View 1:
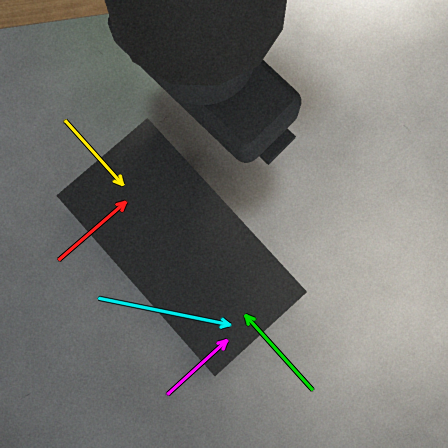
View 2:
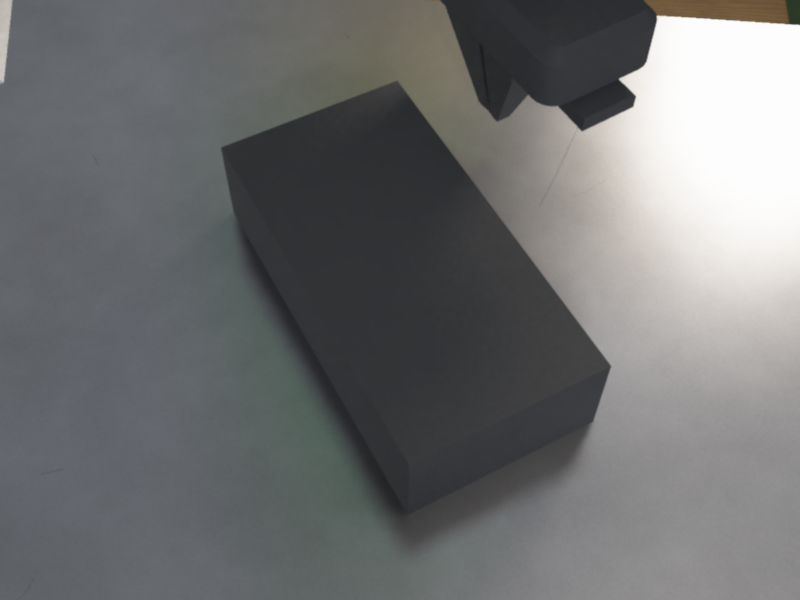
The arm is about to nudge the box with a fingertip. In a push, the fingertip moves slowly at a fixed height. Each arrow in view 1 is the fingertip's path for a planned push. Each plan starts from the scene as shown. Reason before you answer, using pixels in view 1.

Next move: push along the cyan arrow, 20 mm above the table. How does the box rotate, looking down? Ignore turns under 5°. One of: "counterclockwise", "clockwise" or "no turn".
Center of mass: (182, 247)
Path: (99, 298) to (229, 324)
Looking along the push, its line passes 40 mm right of the center of mass.
Pushing on the right turns it counterclockwise.
Answer: counterclockwise

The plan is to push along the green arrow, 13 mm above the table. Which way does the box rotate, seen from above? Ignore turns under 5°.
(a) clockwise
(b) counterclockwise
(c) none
Center of mass: (182, 247)
Path: (312, 389) to (246, 315)
Looking along the push, its line passes 1 mm right of the center of mass.
That leaves almost no lever to turn it.
Answer: c

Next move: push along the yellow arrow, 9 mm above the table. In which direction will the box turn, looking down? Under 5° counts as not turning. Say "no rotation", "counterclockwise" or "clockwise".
Center of mass: (182, 247)
Path: (65, 121) to (122, 184)
Looking along the push, its line passes 1 mm right of the center of mass.
That leaves almost no lever to turn it.
Answer: no rotation
